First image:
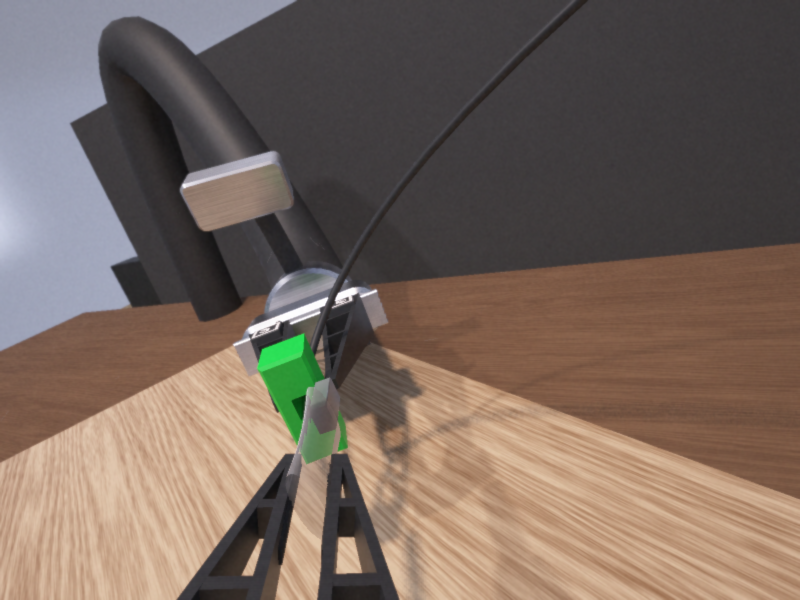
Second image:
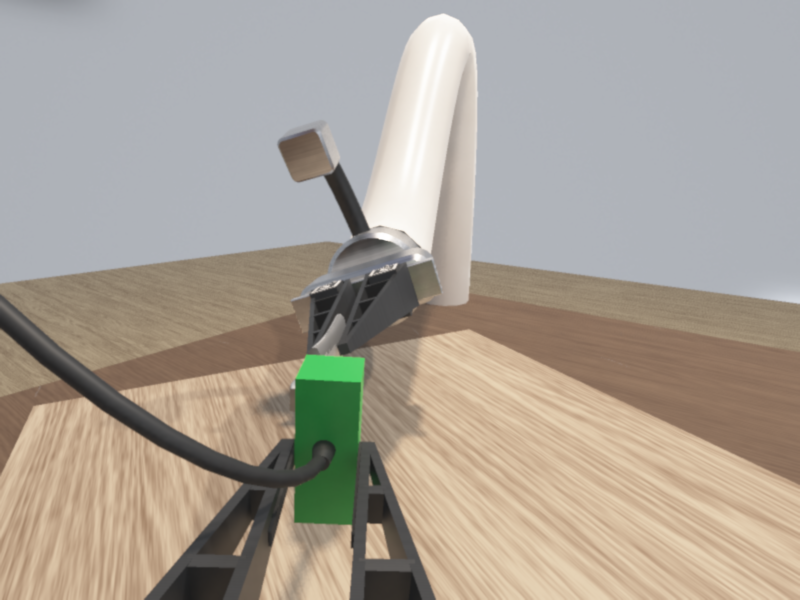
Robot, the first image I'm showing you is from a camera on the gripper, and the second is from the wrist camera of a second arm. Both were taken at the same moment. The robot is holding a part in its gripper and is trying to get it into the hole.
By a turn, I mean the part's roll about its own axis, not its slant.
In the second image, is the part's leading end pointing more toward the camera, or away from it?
Toward

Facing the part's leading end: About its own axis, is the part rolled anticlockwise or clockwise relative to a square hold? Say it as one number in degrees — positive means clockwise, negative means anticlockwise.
+23

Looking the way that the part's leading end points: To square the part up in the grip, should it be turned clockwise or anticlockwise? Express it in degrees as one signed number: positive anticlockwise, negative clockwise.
-23
